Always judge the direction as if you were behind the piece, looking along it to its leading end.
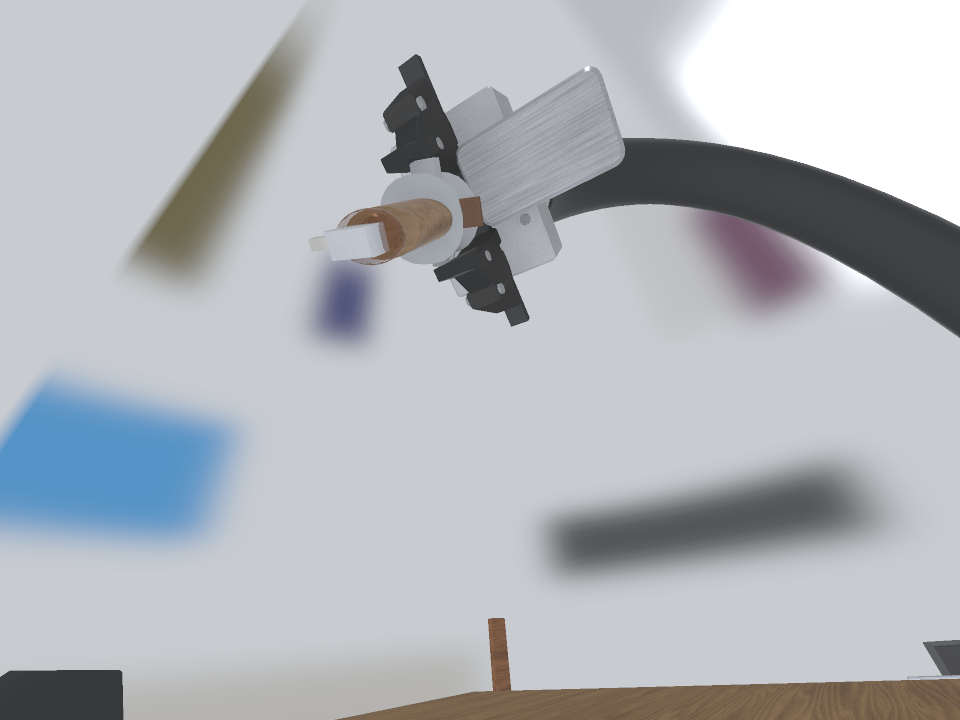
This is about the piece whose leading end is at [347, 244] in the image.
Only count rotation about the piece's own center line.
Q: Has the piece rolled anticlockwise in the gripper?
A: Yes
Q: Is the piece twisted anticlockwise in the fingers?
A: Yes
